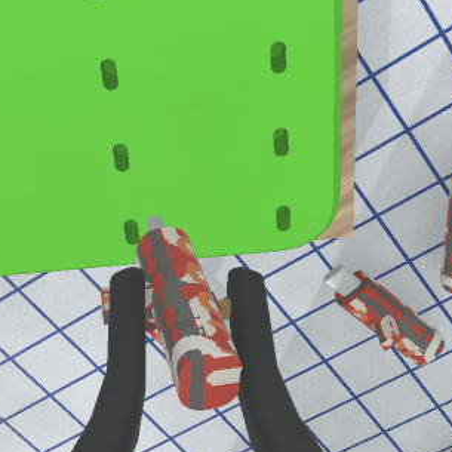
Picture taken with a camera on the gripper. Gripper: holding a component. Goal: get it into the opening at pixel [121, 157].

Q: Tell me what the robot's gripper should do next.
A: Swing the component's rear end 10.7 degrees left, pivoting on its tip. Roll it 6.1 degrees counterclockwise, as seen from its rear end. Move the component 5.7 mm left and 2.3 mm to the far side. Then push it straight in.

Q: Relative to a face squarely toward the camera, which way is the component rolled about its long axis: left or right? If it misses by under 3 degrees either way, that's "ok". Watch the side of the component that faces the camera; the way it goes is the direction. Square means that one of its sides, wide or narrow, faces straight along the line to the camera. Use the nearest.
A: Right

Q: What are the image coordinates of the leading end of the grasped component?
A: (154, 229)

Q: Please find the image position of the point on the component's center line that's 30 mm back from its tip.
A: (201, 357)

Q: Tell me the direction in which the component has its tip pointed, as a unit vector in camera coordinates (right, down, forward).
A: [-0.19, -0.50, 0.84]

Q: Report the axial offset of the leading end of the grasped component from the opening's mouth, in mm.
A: 26.1 mm

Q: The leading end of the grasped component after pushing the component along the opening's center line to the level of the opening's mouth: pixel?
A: (152, 147)
